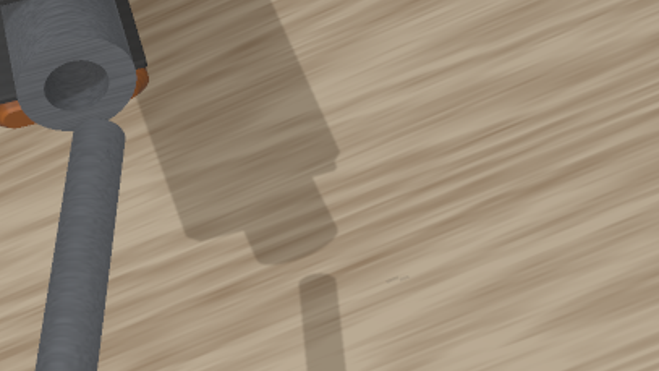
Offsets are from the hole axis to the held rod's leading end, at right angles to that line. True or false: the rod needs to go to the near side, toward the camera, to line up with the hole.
True
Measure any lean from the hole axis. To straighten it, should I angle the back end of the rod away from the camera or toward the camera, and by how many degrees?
Toward the camera, 2 degrees
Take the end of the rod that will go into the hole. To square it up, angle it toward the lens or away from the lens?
Away from the lens
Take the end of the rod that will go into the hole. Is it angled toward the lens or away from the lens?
Toward the lens
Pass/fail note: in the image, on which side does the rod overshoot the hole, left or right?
Right
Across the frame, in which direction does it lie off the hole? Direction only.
right
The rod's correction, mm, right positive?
-1.1 mm
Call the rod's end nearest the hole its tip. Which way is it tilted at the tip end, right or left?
right
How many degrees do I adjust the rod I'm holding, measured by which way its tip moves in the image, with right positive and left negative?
-16°
